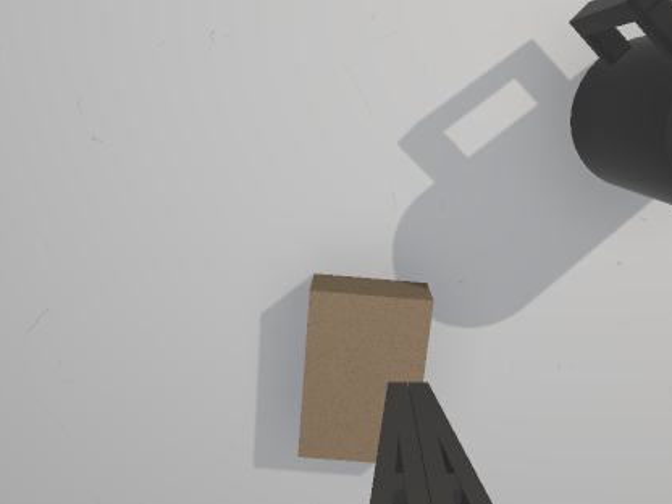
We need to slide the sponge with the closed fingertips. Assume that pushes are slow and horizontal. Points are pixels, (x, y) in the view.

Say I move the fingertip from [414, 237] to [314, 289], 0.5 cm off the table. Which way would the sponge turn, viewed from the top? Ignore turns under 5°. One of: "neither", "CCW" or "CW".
CCW
